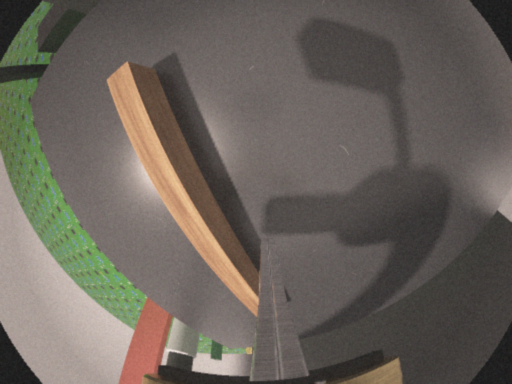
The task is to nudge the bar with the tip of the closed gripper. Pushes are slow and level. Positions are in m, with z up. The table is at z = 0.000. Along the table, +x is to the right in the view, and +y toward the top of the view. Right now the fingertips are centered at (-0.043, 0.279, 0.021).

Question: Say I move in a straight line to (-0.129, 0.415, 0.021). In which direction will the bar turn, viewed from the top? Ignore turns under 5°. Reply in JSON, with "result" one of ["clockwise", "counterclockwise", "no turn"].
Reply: {"result": "no turn"}

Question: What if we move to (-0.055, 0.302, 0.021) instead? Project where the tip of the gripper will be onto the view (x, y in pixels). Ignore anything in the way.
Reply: (248, 214)

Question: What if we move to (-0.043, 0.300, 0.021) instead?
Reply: (268, 217)
